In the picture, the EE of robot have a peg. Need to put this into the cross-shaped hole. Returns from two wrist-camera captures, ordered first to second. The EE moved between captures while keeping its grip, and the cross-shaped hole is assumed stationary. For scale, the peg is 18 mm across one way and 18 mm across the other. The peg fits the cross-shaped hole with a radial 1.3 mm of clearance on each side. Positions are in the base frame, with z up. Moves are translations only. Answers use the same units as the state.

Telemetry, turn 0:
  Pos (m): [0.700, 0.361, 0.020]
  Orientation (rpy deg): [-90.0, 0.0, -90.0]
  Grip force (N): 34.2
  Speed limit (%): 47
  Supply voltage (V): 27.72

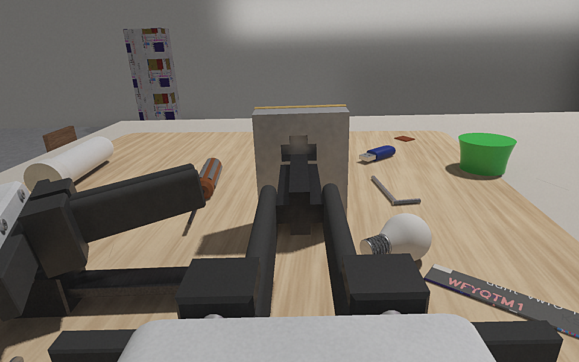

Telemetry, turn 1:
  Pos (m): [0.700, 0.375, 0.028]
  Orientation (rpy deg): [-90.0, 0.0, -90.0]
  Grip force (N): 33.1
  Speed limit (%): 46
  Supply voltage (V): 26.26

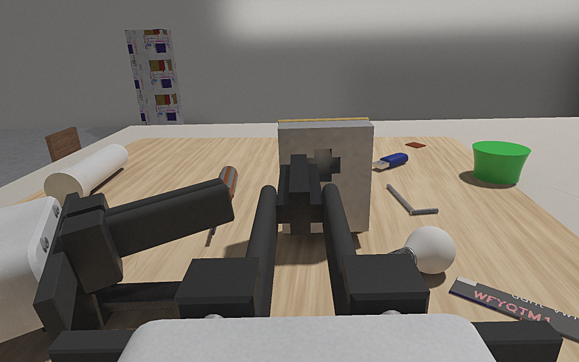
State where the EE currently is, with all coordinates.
[0.700, 0.375, 0.028]
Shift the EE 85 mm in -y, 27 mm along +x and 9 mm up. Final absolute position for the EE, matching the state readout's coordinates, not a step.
[0.727, 0.290, 0.037]
